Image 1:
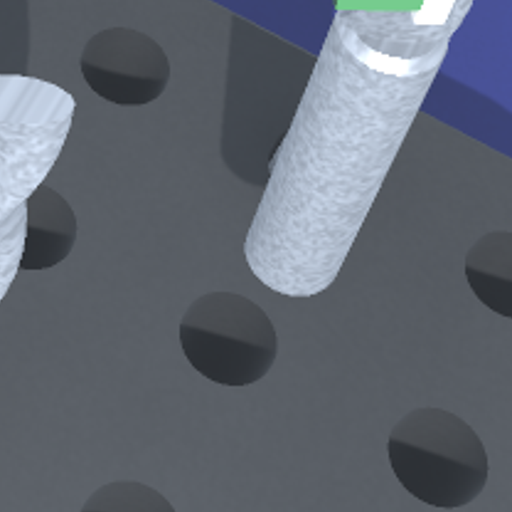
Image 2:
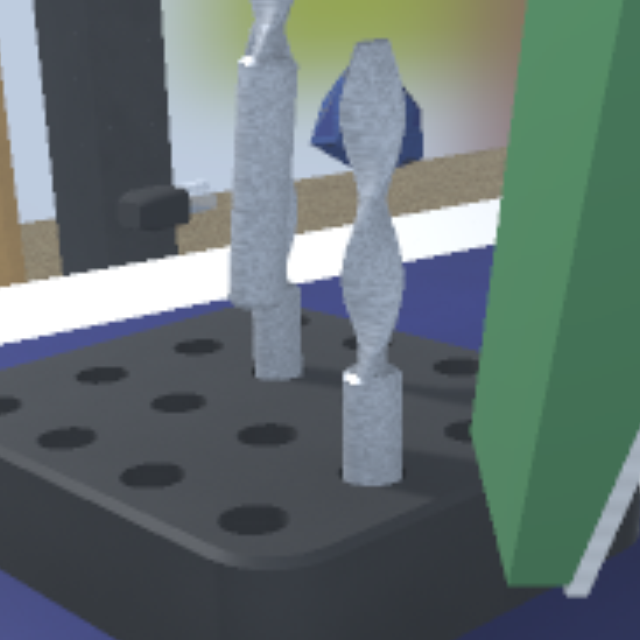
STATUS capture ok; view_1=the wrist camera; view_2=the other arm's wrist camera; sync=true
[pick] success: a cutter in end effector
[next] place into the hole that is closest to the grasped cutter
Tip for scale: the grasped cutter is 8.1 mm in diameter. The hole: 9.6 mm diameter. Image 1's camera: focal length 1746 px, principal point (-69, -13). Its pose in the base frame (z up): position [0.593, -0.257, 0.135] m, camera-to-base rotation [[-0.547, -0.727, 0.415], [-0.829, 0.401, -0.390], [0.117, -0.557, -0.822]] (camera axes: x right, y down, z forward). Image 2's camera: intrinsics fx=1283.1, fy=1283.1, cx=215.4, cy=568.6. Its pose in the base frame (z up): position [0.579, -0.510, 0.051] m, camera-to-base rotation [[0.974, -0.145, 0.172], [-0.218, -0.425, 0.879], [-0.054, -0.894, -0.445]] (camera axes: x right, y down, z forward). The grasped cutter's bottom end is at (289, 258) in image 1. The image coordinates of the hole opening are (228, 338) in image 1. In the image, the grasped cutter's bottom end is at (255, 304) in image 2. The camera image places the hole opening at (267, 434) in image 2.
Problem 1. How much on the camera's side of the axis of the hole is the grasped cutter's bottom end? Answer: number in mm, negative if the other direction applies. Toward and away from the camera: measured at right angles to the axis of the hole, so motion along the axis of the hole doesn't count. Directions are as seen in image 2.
-0.3

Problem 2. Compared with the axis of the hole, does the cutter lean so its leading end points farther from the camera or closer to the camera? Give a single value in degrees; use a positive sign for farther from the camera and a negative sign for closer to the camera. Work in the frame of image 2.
-1

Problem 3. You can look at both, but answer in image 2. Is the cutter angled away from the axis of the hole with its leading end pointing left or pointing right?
Left

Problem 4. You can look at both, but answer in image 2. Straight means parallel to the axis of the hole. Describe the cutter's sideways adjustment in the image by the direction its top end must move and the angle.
Left, 5°
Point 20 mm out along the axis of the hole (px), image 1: (287, 246)
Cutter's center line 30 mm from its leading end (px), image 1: (382, 50)
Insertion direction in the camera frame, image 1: [-0.12, 0.56, 0.82]
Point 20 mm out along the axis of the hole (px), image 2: (262, 304)
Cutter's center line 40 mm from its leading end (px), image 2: (271, 2)
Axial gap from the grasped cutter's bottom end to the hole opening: 20.0 mm
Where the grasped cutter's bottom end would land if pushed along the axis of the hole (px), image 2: (261, 434)
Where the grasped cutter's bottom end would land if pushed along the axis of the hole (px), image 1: (230, 348)

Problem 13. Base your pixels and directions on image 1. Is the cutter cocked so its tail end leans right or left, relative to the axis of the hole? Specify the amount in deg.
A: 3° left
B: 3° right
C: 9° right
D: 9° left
A
